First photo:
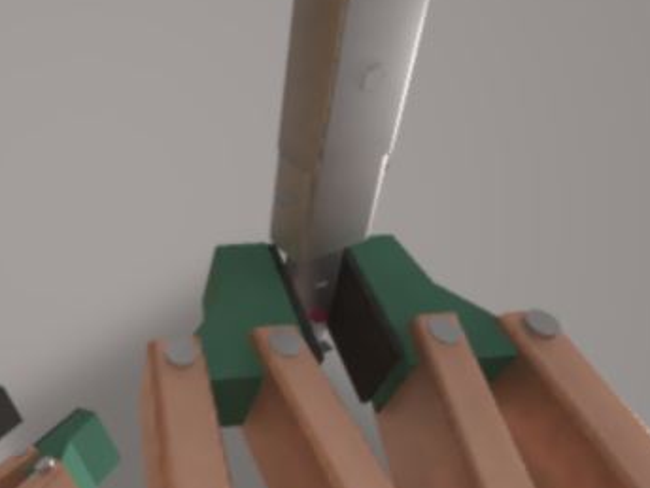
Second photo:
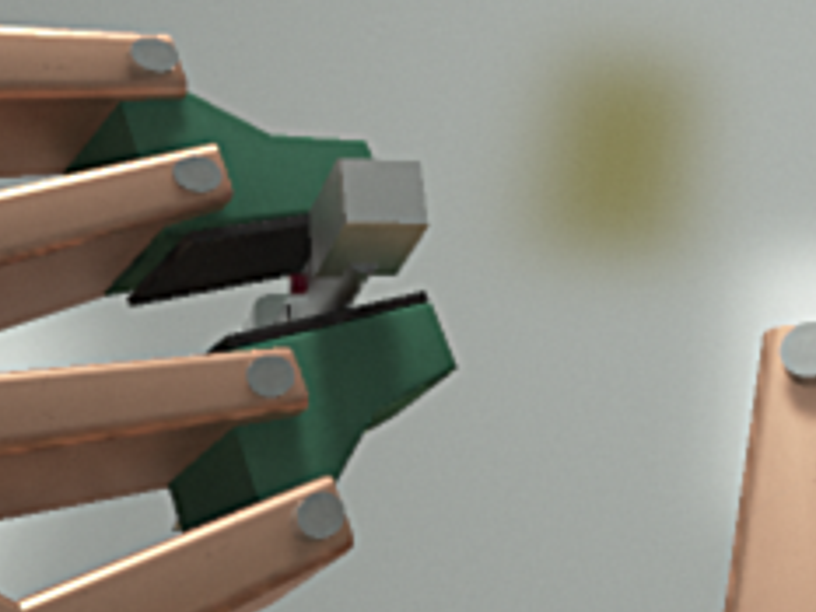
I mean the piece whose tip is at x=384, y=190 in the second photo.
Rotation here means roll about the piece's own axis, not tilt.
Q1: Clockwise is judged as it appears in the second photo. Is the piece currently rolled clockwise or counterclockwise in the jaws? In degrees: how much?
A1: 16 degrees clockwise

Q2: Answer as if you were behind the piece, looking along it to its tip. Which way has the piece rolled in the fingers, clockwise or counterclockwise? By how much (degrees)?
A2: 16 degrees counterclockwise

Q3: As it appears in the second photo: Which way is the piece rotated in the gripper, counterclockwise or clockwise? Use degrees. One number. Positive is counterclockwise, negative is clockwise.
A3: -16

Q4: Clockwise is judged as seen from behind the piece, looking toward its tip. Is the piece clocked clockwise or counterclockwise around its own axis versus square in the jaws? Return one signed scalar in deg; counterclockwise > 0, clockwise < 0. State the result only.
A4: 16
